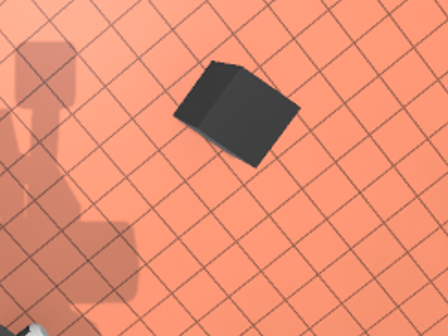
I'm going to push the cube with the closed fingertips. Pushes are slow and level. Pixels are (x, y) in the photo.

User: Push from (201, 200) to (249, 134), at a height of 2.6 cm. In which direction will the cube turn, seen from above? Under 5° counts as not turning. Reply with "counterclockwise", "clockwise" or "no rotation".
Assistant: counterclockwise
